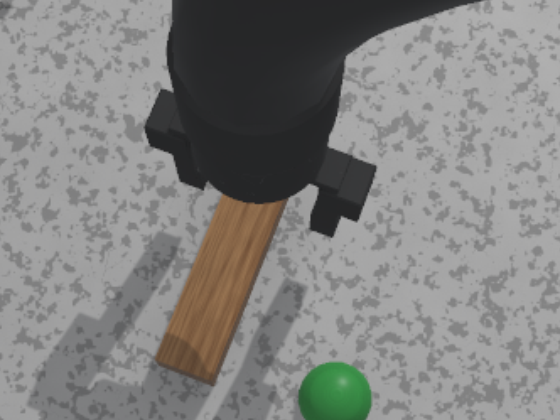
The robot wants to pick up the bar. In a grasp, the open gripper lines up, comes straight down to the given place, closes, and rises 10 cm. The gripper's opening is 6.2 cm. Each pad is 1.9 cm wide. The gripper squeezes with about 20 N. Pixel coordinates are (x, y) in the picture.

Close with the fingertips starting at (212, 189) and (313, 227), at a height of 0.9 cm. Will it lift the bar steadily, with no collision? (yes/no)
yes
